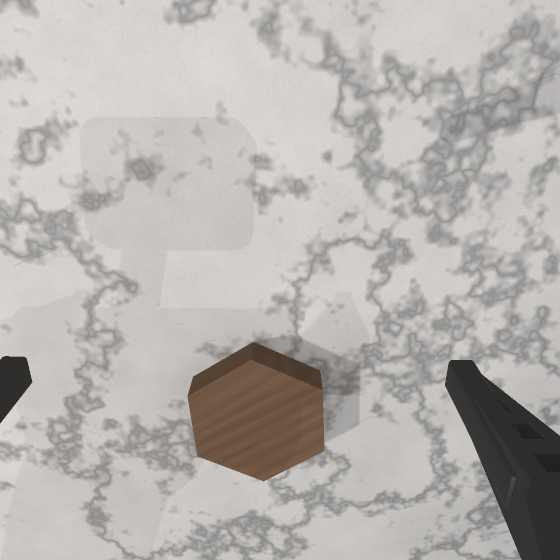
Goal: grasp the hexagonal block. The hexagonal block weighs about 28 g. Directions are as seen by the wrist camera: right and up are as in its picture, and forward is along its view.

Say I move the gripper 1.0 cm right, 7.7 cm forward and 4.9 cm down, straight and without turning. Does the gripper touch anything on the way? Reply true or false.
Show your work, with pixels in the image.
Path of the gripper's tip: (238, 371) to (280, 461)
Height above the table: 9.9 cm to 4.8 cm
Nothing is in the way.
Answer: false

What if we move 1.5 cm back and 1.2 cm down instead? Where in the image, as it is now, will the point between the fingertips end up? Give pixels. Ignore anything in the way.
(231, 445)

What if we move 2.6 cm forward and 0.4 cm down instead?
(245, 369)

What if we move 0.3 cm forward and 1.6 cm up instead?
(239, 300)

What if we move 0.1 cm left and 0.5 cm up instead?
(232, 350)

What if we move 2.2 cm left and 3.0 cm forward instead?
(170, 352)

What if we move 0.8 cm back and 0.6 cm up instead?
(236, 348)
